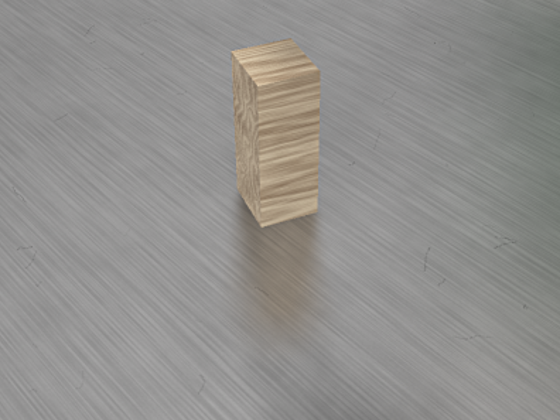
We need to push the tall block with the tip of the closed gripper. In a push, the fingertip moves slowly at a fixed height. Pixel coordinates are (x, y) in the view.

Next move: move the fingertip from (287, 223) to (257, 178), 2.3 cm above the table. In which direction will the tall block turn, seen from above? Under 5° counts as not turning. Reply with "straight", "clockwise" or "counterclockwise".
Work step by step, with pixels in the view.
In the view, it goes mostly up.
The center of mass is at (275, 134). Projected to the push's height, it's at (276, 165).
The push's line passes left of the center of mass.
Pushing up, left of the center of mass, turns it clockwise.
Answer: clockwise
